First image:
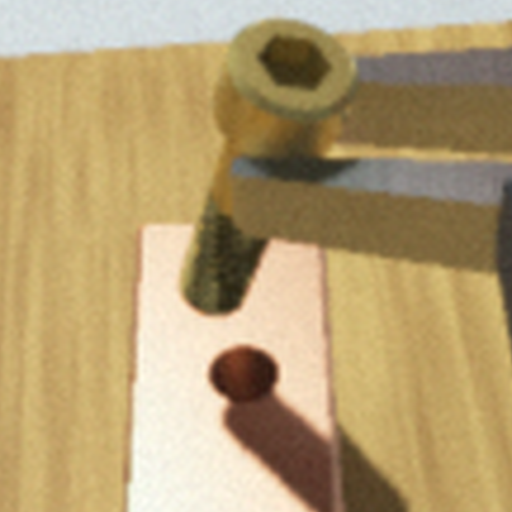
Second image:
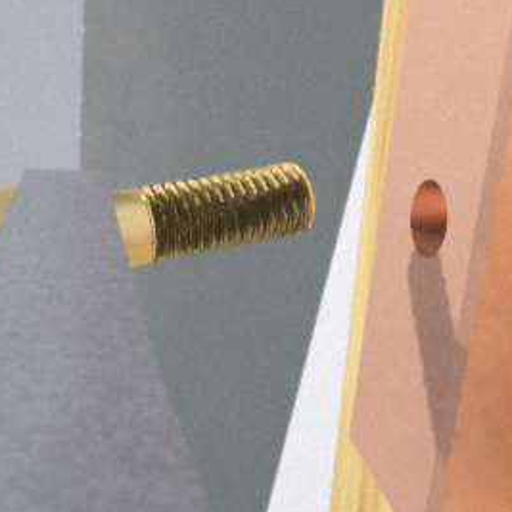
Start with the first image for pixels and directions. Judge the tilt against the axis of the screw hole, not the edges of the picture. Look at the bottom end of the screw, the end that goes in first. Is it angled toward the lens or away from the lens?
away

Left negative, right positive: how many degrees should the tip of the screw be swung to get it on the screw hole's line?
14°

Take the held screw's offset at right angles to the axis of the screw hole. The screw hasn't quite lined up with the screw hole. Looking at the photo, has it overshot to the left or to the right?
It has overshot to the left.

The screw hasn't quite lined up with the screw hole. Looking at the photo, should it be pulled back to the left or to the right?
It should be pulled back to the right.

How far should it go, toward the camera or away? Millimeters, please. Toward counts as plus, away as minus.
+2 mm

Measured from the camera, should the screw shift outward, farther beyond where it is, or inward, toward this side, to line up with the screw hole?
Inward
